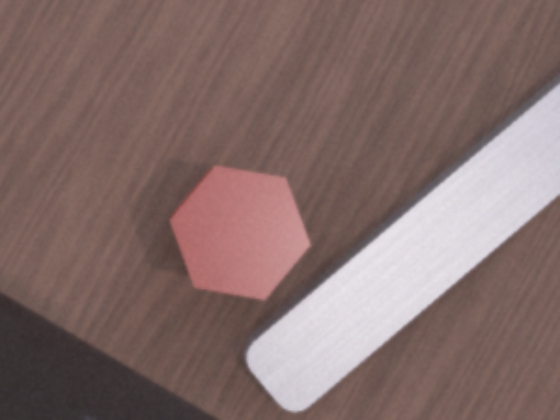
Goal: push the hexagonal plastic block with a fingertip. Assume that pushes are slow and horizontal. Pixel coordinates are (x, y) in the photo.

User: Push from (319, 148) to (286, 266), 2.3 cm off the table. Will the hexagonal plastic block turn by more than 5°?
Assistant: Yes
